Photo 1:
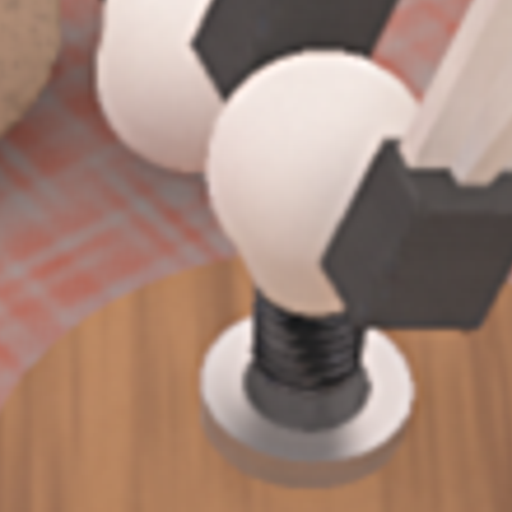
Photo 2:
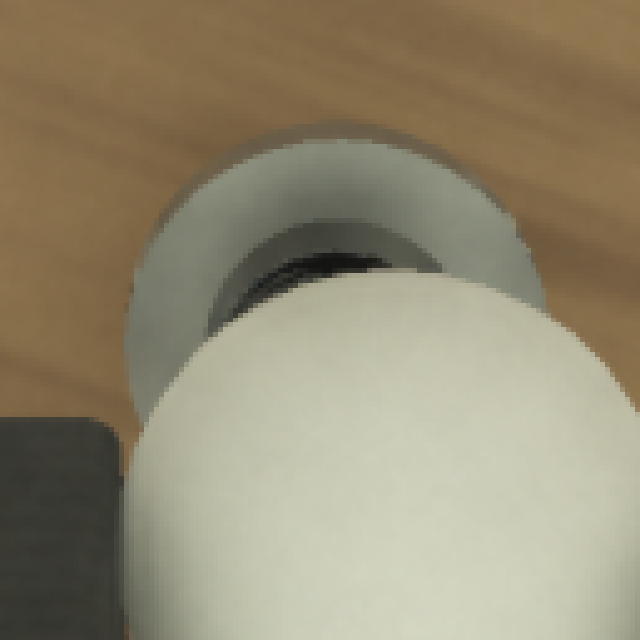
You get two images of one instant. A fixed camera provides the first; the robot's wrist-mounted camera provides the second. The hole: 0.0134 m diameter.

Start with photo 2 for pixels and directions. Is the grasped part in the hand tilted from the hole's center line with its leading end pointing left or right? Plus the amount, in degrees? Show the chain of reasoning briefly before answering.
Leading end at [332, 360]
30 mm back along its center line: [407, 586]
If it were straight, that would be at [360, 588]
The difference has a component of 46.1 px right
At about 25.77 px/mm, that's 46.1 / 25.77 = 1.8 mm
Its tail end leans asin(1.8 / 30) = 3° that way, so its leading end points left
=> left, 3°
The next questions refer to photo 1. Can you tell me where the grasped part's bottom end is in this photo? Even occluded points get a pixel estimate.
[306, 360]
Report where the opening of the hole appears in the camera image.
[306, 384]
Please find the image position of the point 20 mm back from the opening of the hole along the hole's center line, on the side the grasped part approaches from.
[323, 246]
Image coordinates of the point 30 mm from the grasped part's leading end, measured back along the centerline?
[324, 135]
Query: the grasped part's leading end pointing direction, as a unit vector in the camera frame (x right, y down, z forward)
[0.01, 0.64, 0.77]
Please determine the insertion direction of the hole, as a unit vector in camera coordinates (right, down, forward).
[-0.01, 0.60, 0.80]
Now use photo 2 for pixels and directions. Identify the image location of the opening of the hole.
[336, 347]
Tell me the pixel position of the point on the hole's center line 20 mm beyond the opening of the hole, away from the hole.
[354, 479]
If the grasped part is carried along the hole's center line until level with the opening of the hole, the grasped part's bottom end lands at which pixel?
[329, 336]
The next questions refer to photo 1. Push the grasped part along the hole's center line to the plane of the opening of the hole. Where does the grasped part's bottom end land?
[303, 388]
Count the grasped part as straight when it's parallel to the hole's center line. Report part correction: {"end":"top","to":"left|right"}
{"end":"top","to":"right"}
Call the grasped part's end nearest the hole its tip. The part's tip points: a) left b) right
b
